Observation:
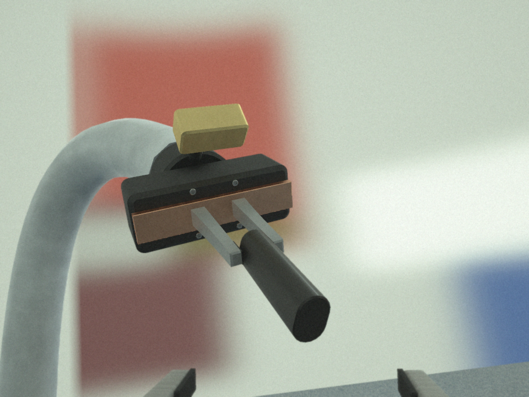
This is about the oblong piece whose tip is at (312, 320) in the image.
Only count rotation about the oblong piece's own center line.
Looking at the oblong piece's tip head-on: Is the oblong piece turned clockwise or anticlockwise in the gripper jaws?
clockwise
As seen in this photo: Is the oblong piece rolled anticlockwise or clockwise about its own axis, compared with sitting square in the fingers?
clockwise
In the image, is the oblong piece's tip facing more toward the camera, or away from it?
toward
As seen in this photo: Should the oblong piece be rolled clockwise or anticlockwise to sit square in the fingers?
anticlockwise
